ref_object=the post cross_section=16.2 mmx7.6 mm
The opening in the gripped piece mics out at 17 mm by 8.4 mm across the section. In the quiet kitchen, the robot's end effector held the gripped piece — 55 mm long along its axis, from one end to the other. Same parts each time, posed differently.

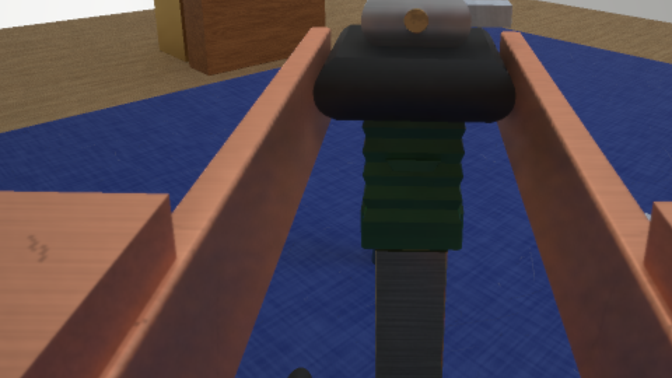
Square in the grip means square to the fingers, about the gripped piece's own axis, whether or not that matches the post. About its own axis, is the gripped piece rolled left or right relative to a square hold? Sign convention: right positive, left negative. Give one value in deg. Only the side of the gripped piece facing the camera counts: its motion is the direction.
0
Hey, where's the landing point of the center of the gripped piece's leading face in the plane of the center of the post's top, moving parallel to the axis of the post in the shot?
(411, 242)

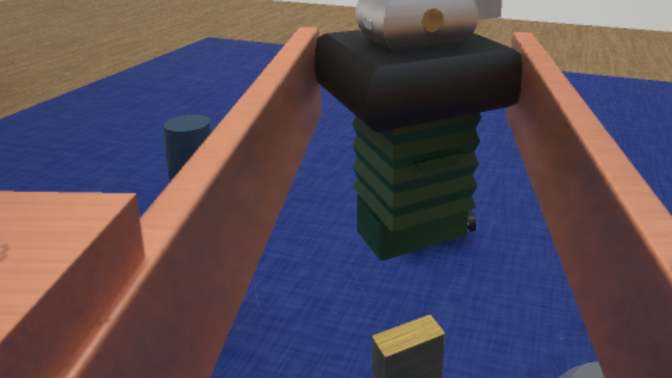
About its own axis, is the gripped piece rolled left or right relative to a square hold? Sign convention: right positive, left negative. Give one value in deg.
28
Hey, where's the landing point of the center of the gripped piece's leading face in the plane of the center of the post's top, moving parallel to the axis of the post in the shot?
(409, 333)

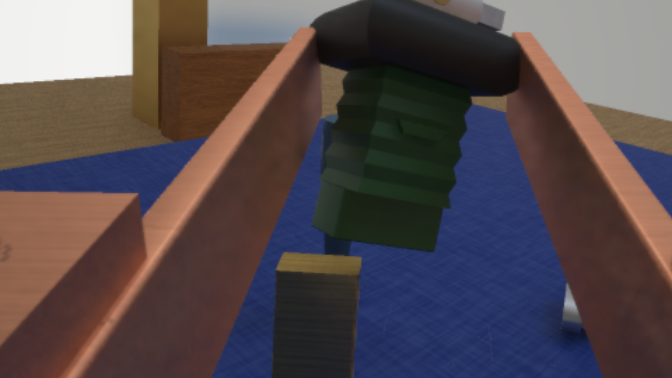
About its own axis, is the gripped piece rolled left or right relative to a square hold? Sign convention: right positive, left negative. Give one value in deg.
29
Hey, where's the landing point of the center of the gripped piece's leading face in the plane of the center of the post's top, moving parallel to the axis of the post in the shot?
(370, 269)

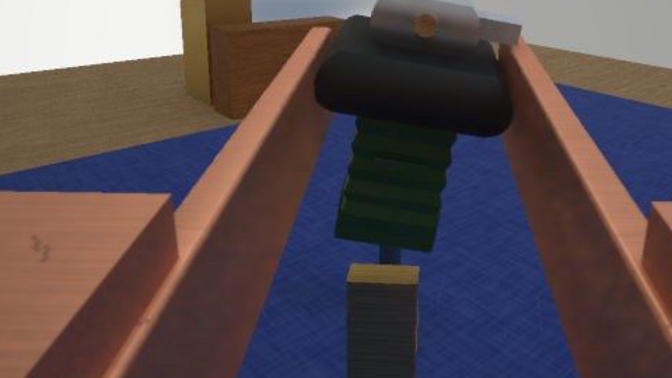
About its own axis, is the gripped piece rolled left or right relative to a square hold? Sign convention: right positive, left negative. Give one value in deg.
-1
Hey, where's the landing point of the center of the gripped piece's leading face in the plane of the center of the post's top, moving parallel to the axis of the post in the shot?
(384, 269)

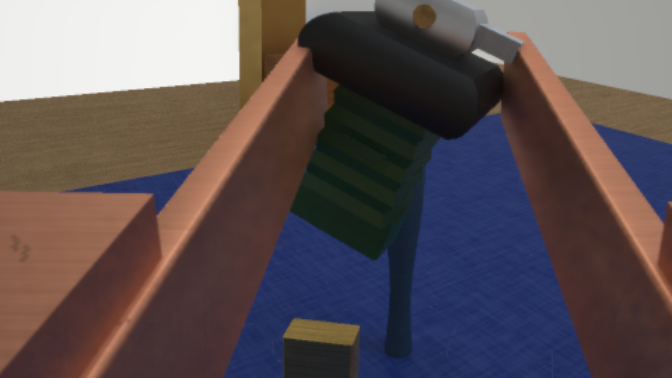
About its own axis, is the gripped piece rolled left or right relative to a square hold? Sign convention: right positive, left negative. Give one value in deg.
-19
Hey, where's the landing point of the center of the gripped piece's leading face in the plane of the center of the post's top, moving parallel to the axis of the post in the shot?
(341, 332)

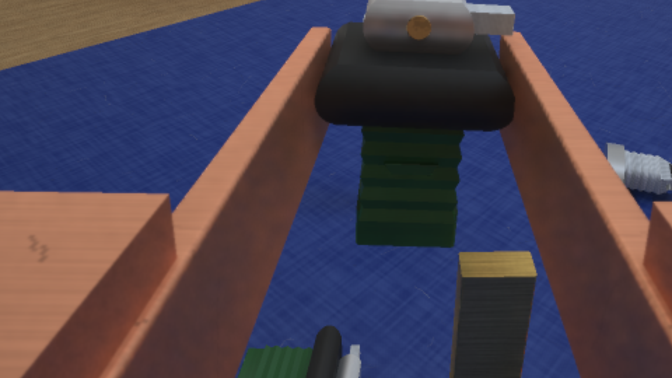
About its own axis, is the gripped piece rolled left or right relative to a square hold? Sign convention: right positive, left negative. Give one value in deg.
1
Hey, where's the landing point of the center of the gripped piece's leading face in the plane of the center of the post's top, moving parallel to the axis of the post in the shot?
(405, 231)

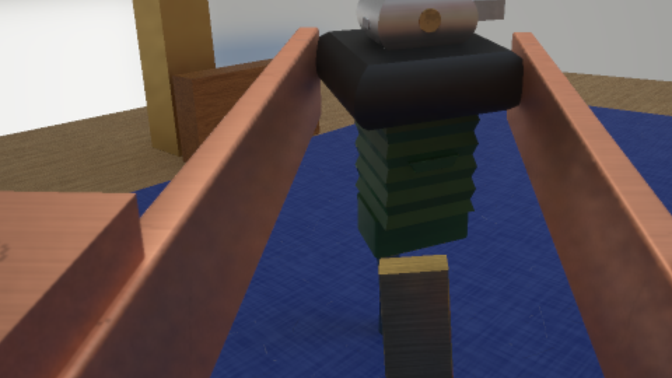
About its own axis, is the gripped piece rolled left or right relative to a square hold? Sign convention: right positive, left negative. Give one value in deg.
23
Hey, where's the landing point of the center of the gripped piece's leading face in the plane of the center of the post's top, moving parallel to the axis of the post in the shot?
(414, 271)
